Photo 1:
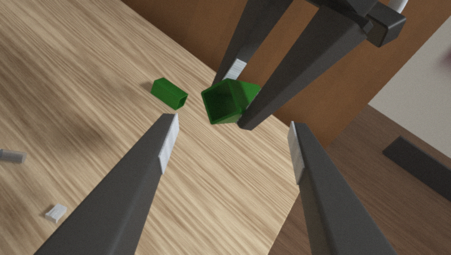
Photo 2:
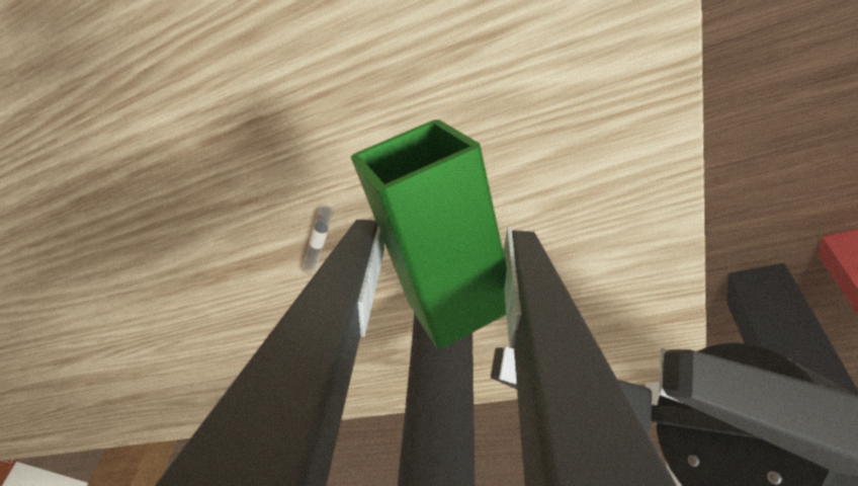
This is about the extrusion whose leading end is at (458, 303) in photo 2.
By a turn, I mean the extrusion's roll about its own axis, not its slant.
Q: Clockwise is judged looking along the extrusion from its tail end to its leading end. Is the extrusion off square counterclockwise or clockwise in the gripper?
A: counterclockwise
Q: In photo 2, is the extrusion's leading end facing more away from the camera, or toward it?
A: away
